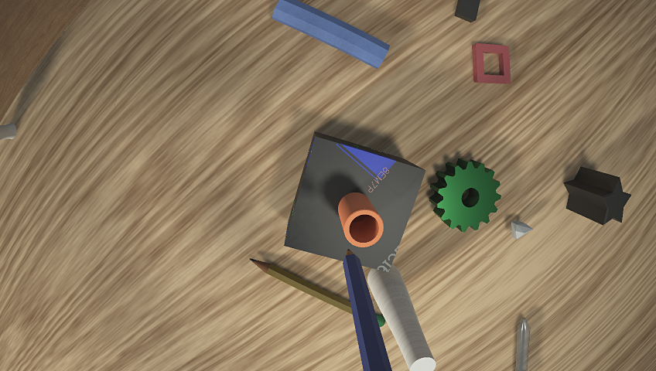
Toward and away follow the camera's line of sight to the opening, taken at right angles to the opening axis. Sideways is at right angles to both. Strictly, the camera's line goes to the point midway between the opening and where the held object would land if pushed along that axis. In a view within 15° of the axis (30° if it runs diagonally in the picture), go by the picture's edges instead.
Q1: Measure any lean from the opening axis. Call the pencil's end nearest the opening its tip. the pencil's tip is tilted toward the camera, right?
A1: yes
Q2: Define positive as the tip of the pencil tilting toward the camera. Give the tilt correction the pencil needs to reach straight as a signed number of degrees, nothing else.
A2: -3
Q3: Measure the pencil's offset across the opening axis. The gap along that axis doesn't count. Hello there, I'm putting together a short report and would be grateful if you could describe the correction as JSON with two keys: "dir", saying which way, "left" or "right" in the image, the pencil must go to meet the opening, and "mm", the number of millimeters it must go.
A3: {"dir": "right", "mm": 10.6}
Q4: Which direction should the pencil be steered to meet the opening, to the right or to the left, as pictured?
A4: It should be steered to the right.
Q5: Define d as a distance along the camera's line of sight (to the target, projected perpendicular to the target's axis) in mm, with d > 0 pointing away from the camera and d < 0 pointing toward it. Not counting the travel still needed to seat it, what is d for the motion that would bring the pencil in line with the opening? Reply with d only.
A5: -2.6
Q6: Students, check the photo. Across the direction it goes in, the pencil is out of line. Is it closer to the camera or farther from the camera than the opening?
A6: Farther
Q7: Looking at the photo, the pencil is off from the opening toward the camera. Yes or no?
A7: No
